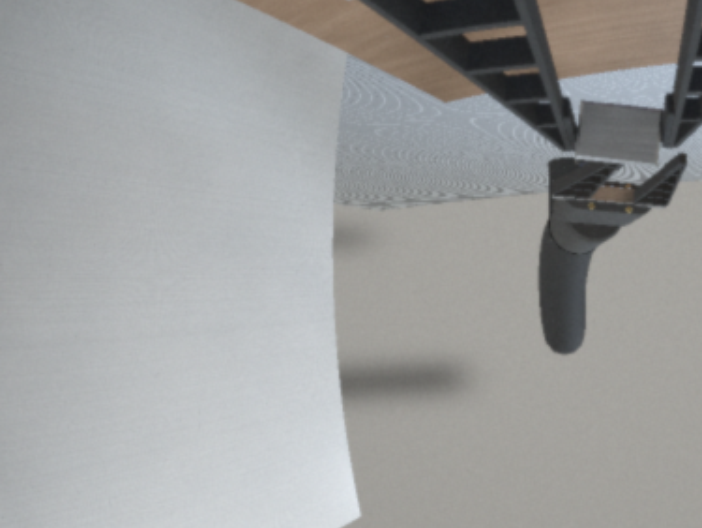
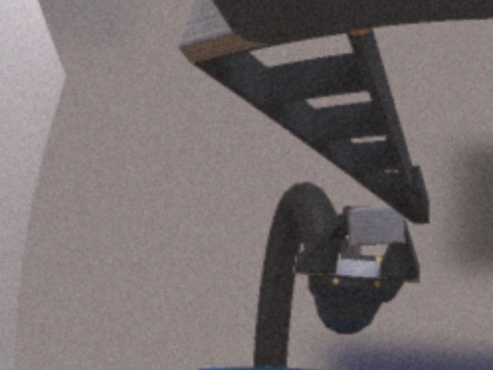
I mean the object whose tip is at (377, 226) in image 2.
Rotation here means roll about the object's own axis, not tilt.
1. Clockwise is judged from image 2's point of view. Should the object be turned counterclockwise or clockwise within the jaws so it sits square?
clockwise
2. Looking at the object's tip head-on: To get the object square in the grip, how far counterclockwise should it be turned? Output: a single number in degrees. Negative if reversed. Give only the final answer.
-8
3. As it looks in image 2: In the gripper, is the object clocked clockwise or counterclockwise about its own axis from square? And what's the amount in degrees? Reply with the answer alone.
8° counterclockwise
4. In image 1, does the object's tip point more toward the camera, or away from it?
away
